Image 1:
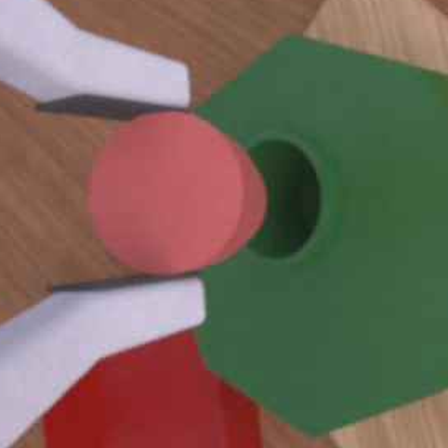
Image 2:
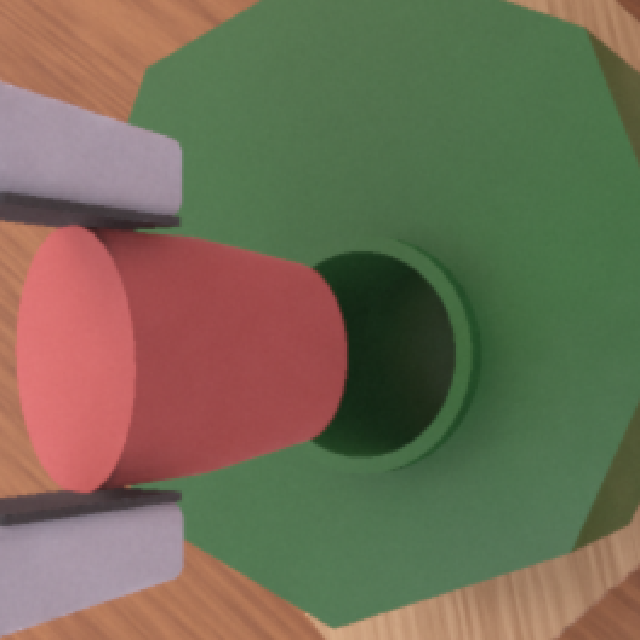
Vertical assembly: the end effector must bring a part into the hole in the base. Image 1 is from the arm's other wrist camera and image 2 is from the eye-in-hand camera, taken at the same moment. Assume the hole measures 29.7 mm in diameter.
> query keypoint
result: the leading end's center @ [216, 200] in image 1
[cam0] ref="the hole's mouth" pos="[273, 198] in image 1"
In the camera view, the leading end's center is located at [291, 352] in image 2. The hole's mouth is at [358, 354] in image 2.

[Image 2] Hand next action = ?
Tilt the part's rear end 26° nearer to the camera, pivoting on its leading end. Then push it straight in.
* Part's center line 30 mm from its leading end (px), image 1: [165, 192]
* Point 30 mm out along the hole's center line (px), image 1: [183, 200]
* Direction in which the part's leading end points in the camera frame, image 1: [0.22, 0.04, 0.97]
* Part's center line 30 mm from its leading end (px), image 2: [77, 359]
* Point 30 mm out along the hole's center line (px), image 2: [251, 354]
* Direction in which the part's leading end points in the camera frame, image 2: [0.79, -0.04, 0.61]
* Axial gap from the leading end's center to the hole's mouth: 19.9 mm
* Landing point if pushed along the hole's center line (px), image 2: [358, 353]
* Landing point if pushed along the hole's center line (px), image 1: [273, 199]

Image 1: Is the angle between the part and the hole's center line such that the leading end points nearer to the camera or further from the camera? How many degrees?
Further, 26°
